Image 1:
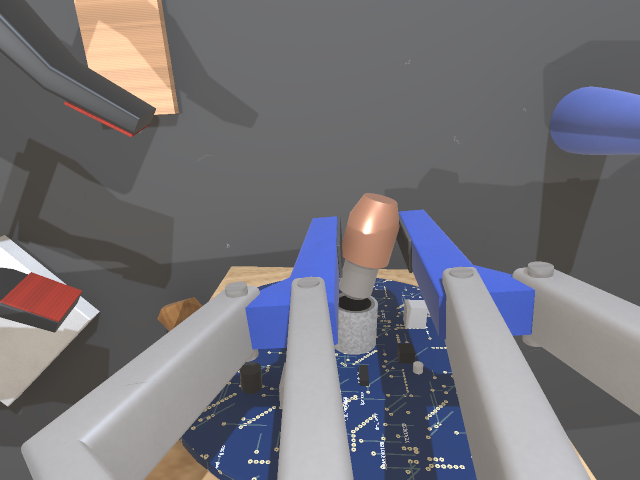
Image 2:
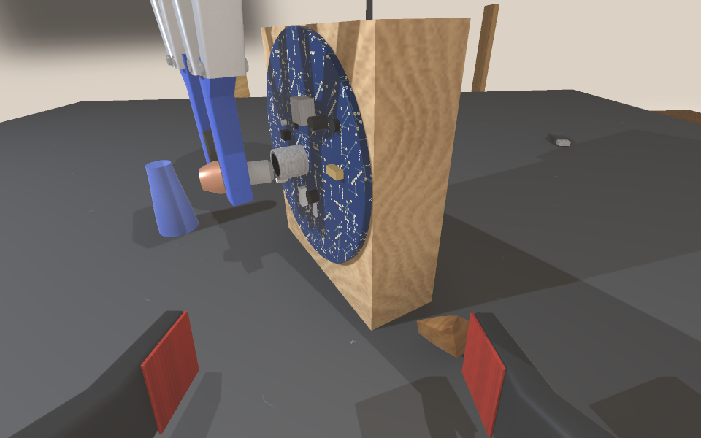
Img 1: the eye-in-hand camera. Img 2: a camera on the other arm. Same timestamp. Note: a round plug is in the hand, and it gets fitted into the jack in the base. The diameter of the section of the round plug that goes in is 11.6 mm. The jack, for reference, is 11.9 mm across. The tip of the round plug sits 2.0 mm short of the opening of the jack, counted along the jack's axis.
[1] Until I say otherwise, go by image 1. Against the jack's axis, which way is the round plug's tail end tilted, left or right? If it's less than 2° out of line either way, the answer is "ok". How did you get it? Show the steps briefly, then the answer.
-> Leading end at (353, 293)
30 mm back along its center line: (376, 211)
If it were straight, that would be at (356, 209)
The difference has a component of 20.9 px right
At about 3.16 px/mm, that's 20.9 / 3.16 = 6.6 mm
Its tail end leans asin(6.6 / 30) = 13° that way, so its leading end points left
=> Right

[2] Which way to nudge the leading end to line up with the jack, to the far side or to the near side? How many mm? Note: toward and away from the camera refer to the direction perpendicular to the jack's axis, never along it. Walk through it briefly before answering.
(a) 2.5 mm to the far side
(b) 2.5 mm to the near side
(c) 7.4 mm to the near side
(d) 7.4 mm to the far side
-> Image 1: leading end at (353, 293), jack at (353, 302)
Image 2: leading end at (272, 170), jack at (275, 165)
Let g be the gap along the axis, d the offset away from image 1's camera, and s the offset to the right in image 1
s ≈ -0.2 mm
In image 1 it looks 3.0 mm out along the axis: 0.88 g + 0.47 d = 3.0
In image 2 it looks 2.4 mm across the axis (down is positive): 0.92 d - 0.39 s = 2.4
Solving: g = 2.1 mm, d = 2.5 mm
=> b
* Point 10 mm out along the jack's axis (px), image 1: (354, 275)
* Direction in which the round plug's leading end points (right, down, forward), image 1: [-0.22, 0.92, 0.34]
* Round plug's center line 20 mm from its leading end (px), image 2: (232, 175)
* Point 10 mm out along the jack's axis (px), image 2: (256, 169)
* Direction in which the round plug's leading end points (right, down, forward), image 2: [0.96, -0.16, 0.24]
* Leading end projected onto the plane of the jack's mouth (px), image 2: (276, 169)
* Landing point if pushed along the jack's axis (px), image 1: (353, 299)
